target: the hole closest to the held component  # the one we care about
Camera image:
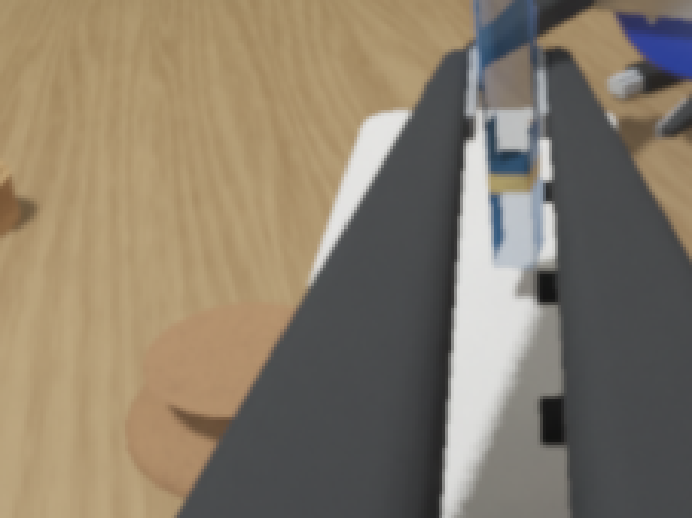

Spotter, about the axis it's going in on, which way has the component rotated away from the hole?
Clockwise
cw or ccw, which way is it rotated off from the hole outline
cw
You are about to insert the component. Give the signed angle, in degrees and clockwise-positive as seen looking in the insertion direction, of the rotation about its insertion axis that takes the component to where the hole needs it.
-11°
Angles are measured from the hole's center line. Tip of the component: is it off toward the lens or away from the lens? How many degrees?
Toward the lens, 3°
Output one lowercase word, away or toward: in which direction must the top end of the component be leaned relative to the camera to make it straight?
toward
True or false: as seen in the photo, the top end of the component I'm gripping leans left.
True
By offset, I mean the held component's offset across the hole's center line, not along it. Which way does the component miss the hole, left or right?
left
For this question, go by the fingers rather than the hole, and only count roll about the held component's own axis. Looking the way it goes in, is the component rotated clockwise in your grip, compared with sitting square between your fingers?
Yes
